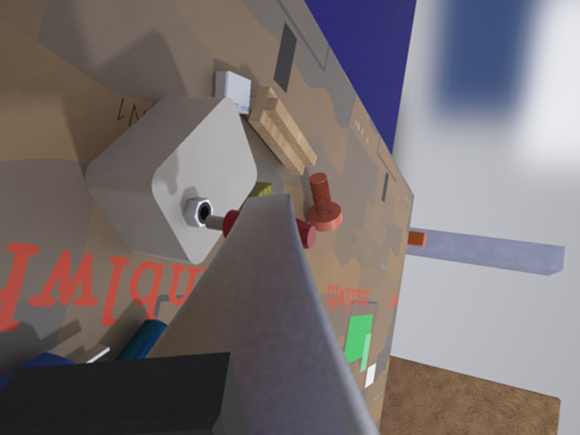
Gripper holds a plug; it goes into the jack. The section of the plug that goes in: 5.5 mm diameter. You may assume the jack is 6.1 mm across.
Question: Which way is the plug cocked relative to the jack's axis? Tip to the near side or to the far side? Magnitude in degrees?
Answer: 0.0 degrees
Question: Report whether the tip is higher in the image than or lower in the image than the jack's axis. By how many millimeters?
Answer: lower, 3.3 mm
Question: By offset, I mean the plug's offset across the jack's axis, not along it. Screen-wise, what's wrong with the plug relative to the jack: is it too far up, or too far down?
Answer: It's too far down on the screen.
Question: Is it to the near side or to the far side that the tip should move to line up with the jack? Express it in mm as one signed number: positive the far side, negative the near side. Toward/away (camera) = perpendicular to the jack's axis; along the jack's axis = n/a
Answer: +8.2
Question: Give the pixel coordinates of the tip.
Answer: (207, 221)
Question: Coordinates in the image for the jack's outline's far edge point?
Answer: (208, 213)
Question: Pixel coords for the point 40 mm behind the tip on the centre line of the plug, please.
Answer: (300, 235)
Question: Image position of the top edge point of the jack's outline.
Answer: (205, 205)
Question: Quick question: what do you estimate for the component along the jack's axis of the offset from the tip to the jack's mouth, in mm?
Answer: 8.1 mm
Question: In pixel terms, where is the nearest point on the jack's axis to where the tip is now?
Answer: (220, 215)
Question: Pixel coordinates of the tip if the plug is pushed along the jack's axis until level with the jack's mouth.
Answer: (191, 219)
